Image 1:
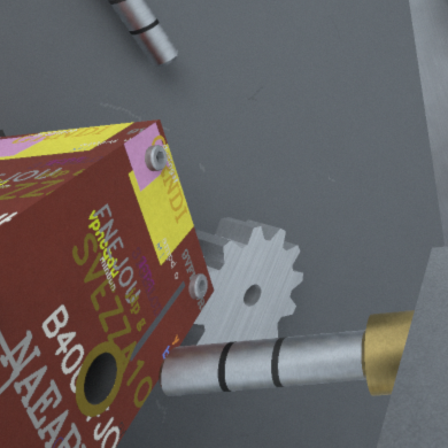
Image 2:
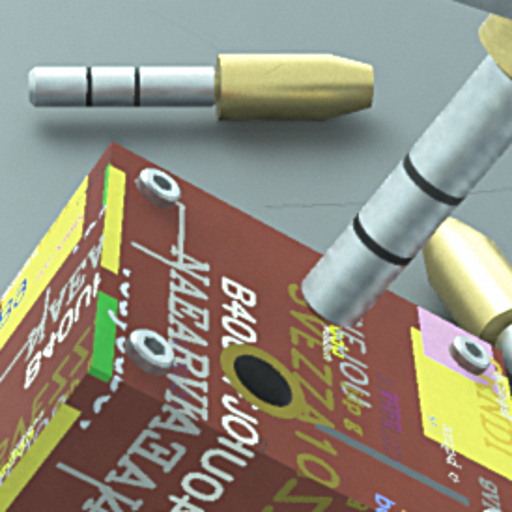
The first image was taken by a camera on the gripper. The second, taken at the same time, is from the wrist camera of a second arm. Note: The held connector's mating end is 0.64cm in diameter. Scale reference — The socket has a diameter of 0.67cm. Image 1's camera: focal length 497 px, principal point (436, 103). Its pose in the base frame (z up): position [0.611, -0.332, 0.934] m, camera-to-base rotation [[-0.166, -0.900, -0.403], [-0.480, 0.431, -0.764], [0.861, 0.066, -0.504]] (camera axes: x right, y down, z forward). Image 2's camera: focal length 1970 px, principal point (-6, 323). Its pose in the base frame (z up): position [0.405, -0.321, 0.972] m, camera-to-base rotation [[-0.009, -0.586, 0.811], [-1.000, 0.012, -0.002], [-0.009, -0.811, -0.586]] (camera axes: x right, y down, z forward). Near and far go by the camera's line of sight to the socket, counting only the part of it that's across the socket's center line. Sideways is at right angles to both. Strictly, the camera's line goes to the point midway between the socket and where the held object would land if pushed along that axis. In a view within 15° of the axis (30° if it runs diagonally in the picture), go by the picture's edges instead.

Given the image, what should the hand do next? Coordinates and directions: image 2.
It's lined up and straight, so guide it straight in.

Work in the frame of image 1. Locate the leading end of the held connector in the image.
(168, 371)

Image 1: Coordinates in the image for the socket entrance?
(100, 378)

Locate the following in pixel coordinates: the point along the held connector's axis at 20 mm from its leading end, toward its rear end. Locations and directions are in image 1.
(303, 359)

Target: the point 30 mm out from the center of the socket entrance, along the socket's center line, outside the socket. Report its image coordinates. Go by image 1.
(303, 360)

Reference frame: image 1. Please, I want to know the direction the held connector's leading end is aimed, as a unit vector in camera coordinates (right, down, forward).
[-0.99, 0.11, 0.04]

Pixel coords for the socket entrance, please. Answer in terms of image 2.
(262, 380)

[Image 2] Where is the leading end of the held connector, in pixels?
(324, 309)

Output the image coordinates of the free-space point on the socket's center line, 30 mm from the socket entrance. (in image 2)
(455, 151)

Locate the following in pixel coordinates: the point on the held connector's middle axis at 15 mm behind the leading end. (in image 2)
(422, 192)

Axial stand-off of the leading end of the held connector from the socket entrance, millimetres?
10.0 mm

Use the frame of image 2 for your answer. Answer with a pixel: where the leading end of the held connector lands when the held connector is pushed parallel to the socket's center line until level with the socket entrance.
(263, 381)

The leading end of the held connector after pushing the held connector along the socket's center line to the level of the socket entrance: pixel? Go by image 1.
(101, 377)

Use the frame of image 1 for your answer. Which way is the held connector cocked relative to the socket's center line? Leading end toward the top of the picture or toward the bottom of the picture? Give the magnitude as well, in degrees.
0°
